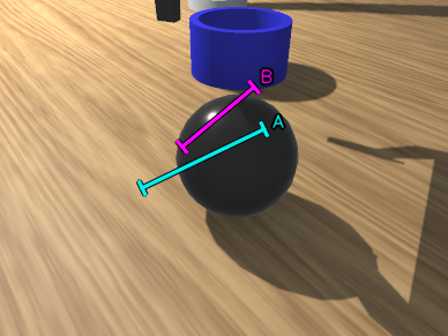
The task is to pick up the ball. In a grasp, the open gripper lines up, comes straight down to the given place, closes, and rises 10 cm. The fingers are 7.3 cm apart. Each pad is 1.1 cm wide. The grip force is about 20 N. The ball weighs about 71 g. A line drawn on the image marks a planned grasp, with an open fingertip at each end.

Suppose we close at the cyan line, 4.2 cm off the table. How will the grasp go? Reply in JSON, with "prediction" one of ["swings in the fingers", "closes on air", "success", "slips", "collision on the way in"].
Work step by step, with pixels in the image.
Open fingertips: (142, 188) and (264, 129)
Way in: a finger hits the ball at (260, 100).
Answer: {"prediction": "collision on the way in"}
